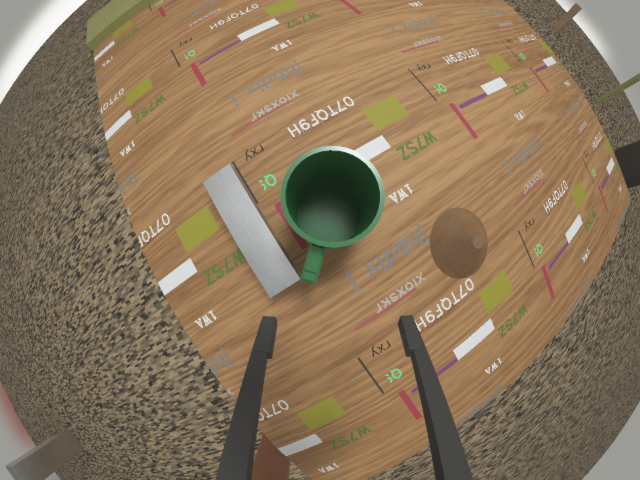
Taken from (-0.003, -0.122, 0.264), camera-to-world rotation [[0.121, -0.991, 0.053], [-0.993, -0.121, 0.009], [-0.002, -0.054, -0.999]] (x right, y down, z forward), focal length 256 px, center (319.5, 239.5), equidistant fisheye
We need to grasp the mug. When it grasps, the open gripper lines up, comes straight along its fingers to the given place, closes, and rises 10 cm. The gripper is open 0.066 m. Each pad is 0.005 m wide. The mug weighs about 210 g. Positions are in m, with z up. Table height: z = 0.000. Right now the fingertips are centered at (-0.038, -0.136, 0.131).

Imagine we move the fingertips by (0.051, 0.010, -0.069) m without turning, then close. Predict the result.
It's held firmly, and lifts cleanly.

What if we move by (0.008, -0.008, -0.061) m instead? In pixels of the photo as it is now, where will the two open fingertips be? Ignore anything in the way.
(301, 292) and (386, 291)

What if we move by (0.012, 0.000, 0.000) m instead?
(279, 299) and (401, 299)

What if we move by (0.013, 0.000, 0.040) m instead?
(262, 314) and (432, 312)

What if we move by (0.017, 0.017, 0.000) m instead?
(248, 286) and (372, 287)

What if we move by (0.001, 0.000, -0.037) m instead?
(286, 305) and (382, 305)

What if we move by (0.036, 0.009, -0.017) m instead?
(273, 253) and (384, 253)

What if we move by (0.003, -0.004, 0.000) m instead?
(285, 316) and (406, 314)

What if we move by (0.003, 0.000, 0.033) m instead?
(264, 334) and (421, 332)
